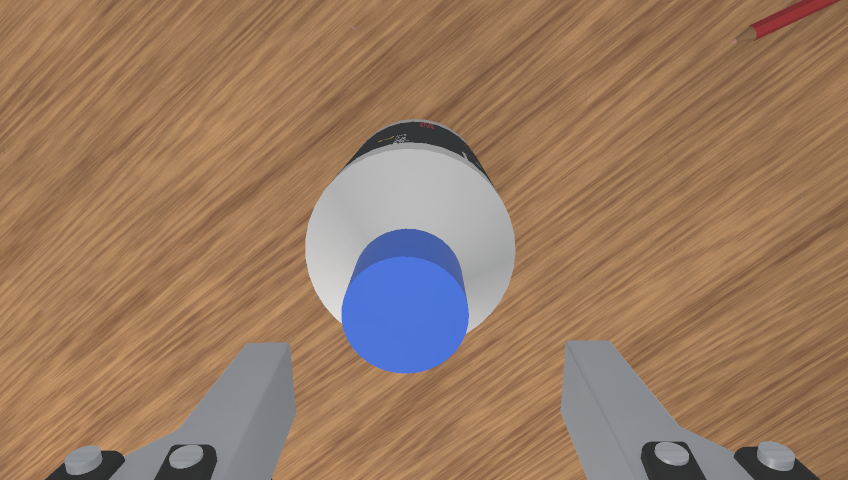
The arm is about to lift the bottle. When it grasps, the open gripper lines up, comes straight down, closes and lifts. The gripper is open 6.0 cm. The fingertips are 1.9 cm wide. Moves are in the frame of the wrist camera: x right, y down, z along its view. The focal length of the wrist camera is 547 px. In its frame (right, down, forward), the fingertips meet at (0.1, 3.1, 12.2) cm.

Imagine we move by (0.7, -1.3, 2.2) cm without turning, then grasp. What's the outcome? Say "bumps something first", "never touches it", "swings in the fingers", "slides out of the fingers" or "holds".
holds

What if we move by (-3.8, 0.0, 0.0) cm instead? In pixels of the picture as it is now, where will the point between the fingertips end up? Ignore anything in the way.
(257, 379)

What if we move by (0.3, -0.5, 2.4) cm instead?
(438, 336)

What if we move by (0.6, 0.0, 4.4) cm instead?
(447, 340)

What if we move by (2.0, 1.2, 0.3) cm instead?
(514, 427)

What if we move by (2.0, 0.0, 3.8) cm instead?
(496, 346)

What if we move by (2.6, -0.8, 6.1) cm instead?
(504, 308)
